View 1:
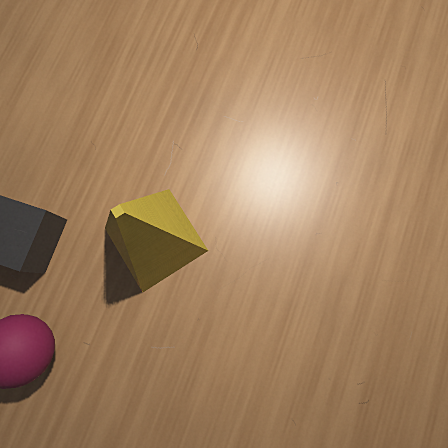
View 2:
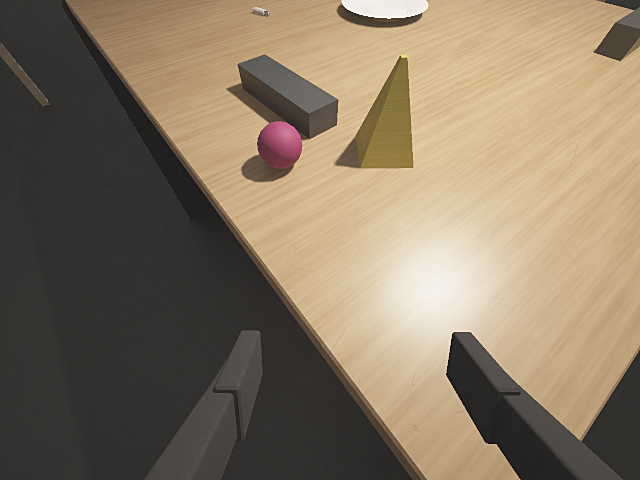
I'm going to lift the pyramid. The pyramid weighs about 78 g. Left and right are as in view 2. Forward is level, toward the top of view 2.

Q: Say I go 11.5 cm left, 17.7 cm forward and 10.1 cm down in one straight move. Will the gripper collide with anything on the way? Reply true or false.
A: true
